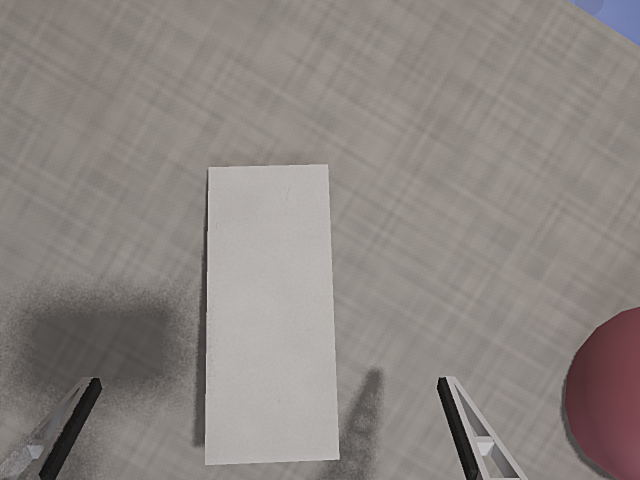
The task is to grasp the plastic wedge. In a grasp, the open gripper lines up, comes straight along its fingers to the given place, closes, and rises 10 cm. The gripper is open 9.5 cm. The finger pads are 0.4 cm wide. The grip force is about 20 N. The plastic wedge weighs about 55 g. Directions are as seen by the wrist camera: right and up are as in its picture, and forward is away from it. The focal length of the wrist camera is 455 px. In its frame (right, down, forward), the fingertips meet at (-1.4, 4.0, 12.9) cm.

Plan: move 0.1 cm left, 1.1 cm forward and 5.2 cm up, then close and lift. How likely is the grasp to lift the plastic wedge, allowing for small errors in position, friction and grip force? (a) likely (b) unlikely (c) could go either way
b
